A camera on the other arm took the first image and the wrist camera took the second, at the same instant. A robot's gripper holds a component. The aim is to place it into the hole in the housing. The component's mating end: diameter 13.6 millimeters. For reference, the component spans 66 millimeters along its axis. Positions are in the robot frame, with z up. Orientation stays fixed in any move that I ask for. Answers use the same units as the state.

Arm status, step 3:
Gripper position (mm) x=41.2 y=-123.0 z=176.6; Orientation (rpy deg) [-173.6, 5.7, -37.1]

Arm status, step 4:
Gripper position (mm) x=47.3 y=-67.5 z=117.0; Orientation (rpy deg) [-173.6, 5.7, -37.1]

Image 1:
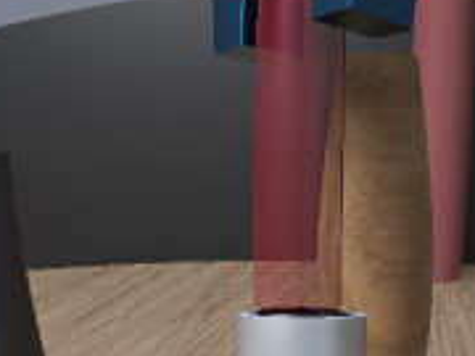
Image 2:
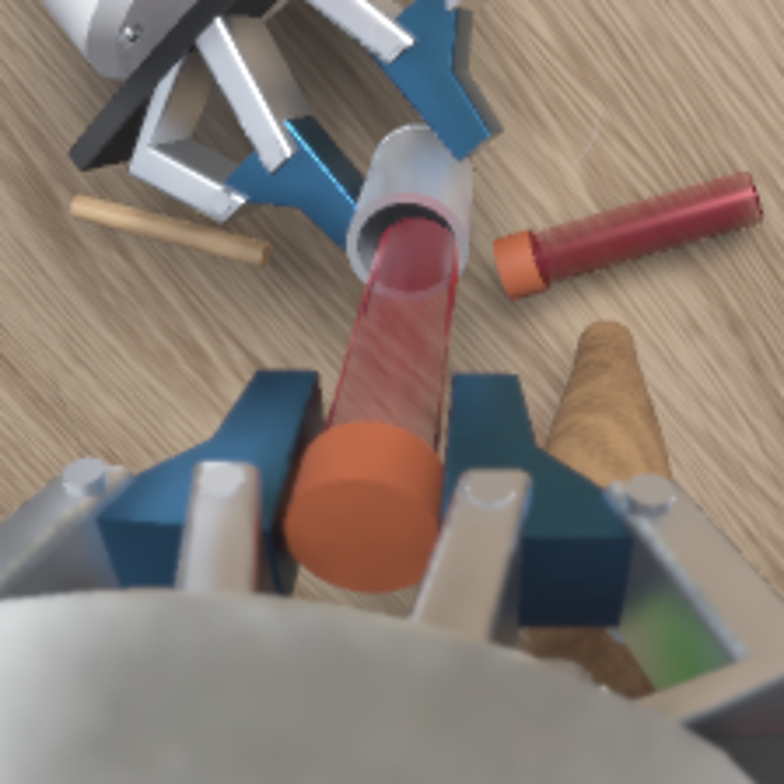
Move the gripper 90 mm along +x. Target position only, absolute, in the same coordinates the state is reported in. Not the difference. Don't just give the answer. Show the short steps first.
Now at x=47.3 y=-67.5 z=117.0
Move by x=90.0 y=0.0 z=0.0
x: 47.3 + 90.0 = 137.3
y: -67.5 + 0.0 = -67.5
z: 117.0 + 0.0 = 117.0
Answer: x=137.3 y=-67.5 z=117.0
